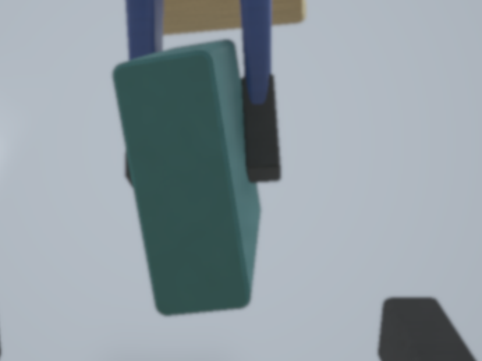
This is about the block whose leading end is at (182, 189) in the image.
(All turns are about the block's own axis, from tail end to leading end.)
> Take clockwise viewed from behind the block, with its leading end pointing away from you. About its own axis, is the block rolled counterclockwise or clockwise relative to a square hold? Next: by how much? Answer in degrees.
Clockwise, 4°
